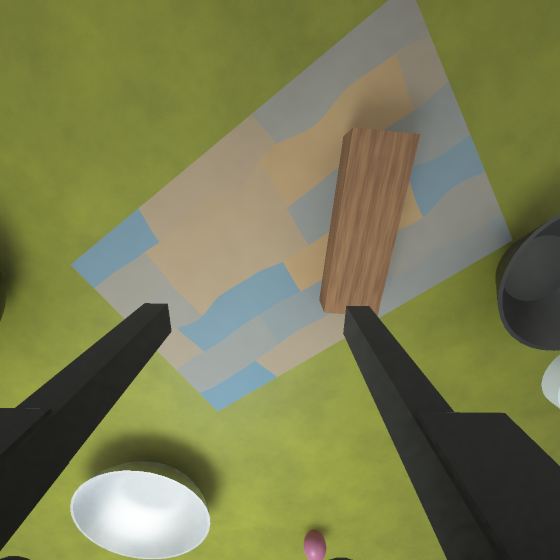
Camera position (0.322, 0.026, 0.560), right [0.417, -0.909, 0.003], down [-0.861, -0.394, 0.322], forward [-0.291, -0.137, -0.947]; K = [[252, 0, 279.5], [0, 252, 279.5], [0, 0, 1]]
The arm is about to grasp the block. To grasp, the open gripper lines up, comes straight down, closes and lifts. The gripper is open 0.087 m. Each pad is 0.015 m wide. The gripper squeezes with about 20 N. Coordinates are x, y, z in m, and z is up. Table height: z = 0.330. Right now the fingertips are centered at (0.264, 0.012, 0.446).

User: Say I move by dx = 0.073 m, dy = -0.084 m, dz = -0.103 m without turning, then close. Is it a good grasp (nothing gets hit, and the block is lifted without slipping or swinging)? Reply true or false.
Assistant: false

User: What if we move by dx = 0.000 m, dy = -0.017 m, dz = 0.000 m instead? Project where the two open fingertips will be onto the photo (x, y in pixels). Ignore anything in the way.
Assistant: (203, 329) and (373, 331)

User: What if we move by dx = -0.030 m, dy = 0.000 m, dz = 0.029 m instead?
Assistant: (122, 406) and (325, 408)
